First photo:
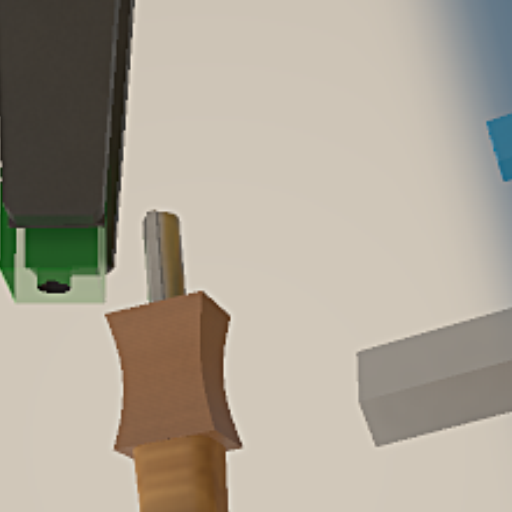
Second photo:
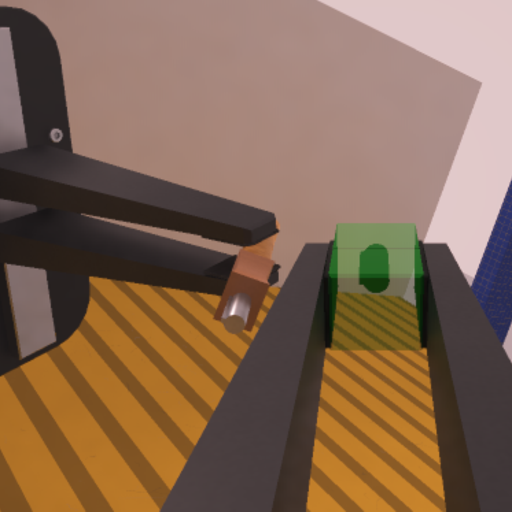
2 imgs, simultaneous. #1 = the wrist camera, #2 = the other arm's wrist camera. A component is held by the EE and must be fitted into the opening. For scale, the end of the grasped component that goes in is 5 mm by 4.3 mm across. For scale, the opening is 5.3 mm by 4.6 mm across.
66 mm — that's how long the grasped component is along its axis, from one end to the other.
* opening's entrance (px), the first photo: (54, 288)
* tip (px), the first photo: (160, 220)
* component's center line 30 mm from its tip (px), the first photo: (181, 473)
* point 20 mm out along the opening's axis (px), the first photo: (52, 429)
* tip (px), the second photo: (234, 324)
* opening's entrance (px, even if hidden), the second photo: (376, 255)
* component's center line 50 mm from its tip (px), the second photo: (258, 247)
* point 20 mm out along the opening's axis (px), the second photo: (376, 219)
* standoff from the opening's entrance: 1.6 mm
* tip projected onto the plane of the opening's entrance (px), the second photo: (232, 328)
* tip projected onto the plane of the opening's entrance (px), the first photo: (160, 207)

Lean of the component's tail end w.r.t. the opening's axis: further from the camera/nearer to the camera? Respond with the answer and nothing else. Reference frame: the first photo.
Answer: nearer

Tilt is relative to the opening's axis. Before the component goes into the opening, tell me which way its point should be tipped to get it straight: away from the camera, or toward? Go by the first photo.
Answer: Toward

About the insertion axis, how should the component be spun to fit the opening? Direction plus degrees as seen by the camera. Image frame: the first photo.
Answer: CW 23°

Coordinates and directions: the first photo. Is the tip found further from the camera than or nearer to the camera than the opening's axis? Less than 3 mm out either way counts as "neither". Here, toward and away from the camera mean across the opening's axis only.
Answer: nearer

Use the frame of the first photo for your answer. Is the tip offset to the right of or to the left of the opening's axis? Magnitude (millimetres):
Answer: right, 13.2 mm
